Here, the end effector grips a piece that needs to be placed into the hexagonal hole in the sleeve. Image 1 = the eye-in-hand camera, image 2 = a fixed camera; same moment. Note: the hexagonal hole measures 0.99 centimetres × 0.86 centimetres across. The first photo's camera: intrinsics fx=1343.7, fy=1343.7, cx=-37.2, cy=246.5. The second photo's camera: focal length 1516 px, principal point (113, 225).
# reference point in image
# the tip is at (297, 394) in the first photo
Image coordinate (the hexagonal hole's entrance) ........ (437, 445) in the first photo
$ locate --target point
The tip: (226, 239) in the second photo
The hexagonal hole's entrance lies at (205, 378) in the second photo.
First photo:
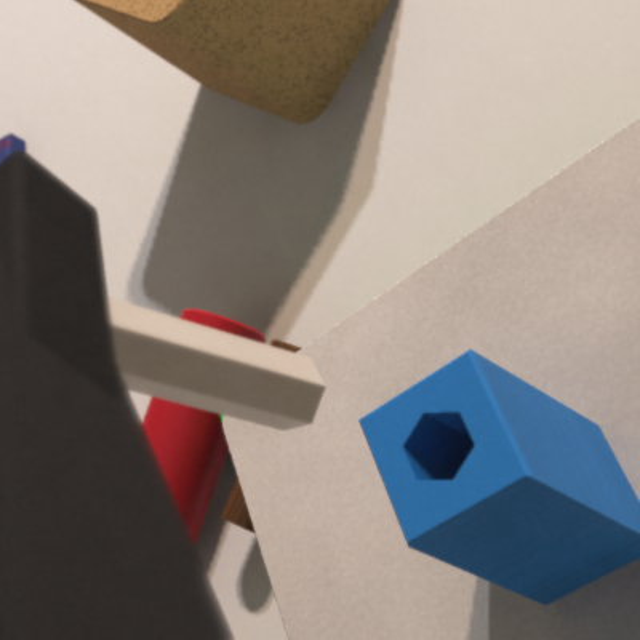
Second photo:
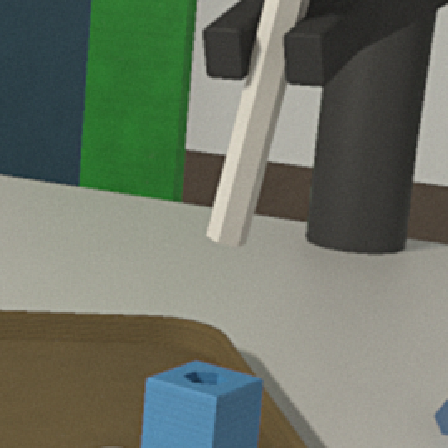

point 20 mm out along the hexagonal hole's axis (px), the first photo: (341, 396)
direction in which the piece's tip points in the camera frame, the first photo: [0.85, 0.26, 0.46]
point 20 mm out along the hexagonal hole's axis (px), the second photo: (213, 287)
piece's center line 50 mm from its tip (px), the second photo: (284, 9)
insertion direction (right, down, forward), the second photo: [-0.07, 0.98, 0.21]
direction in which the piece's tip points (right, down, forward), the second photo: [-0.21, 0.93, 0.30]
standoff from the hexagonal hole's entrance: 29.9 mm
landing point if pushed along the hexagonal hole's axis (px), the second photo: (214, 374)
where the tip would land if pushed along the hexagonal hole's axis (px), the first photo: (448, 469)
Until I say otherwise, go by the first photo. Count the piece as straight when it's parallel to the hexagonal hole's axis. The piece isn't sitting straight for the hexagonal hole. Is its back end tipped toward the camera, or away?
Away
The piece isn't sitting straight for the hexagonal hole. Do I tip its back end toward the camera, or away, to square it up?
Toward
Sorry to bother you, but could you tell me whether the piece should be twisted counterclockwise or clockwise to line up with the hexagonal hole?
Clockwise
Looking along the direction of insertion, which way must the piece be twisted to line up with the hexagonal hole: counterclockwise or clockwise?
clockwise
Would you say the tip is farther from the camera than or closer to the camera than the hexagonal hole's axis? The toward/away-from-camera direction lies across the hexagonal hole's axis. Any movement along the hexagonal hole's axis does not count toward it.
closer
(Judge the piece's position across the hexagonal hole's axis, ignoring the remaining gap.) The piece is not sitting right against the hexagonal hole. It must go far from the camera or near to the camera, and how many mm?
Far from the camera, by 2.8 mm.
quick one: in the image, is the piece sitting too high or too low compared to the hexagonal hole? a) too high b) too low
b
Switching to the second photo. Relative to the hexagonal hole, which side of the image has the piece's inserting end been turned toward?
Left
